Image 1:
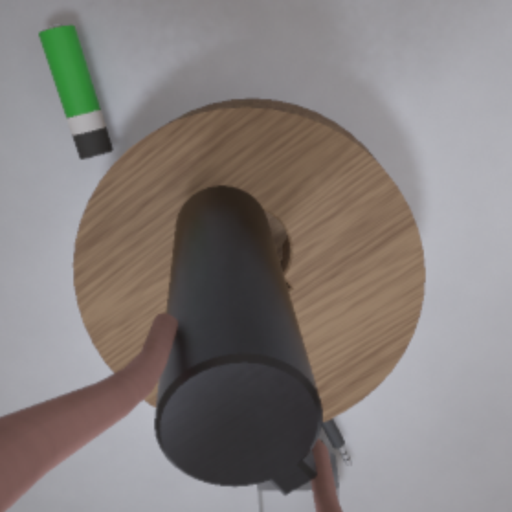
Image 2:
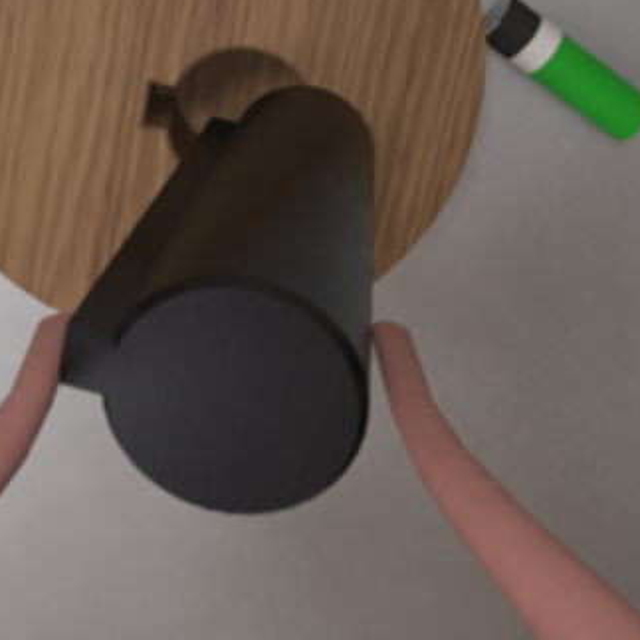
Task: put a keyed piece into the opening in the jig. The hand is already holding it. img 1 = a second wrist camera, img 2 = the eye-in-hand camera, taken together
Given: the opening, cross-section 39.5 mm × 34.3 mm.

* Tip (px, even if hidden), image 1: (222, 229)
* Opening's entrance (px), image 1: (244, 251)
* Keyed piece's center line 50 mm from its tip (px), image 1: (228, 297)
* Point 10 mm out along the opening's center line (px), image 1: (242, 260)
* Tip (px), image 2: (302, 154)
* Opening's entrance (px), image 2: (241, 122)
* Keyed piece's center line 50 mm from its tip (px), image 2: (278, 239)
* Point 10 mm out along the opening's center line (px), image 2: (241, 132)
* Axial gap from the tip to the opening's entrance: 12 mm
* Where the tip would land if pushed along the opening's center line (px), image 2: (297, 140)
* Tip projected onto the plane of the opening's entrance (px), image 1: (225, 219)

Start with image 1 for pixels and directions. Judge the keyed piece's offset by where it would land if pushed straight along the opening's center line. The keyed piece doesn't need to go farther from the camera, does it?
Yes, it does.

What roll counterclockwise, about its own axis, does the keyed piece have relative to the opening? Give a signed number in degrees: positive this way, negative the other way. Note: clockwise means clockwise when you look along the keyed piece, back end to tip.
-1

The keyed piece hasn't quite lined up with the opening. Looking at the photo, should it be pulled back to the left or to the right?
It should be pulled back to the right.

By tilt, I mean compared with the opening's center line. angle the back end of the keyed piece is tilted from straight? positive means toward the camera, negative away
-3°

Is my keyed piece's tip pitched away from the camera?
No.

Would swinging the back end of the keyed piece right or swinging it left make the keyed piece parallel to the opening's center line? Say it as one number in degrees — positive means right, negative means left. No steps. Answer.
-9

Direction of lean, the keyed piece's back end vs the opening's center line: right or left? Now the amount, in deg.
Right, 9°
